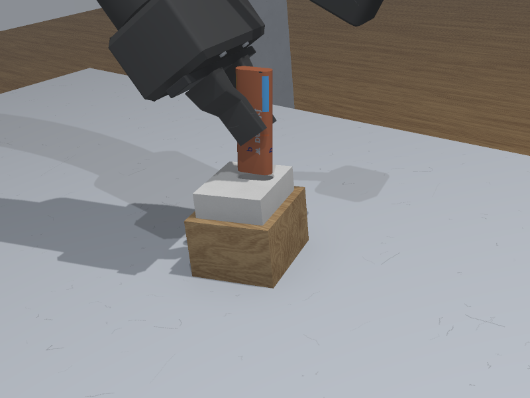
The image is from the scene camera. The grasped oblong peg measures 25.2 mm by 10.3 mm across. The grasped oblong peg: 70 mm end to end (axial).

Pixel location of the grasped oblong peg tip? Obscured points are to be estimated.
(255,171)

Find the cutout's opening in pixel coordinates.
(255,176)

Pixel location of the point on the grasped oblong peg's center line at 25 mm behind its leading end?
(254,136)

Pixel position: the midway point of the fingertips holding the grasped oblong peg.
(258,133)

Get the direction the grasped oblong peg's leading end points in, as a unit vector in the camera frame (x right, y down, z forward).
[0.01, 0.92, 0.39]

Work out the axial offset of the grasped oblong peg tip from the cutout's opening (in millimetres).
4.3

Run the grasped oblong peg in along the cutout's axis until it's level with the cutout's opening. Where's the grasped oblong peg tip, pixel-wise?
(255,176)

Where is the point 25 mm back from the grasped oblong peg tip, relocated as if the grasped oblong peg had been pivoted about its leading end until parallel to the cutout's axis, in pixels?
(251,136)

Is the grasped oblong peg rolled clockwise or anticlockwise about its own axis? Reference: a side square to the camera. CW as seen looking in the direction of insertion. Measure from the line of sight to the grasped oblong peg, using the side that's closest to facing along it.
clockwise

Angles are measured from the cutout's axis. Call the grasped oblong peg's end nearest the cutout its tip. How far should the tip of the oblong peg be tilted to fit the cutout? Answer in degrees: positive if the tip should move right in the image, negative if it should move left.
+5°

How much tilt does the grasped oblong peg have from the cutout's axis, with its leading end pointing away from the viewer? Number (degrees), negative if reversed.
-1
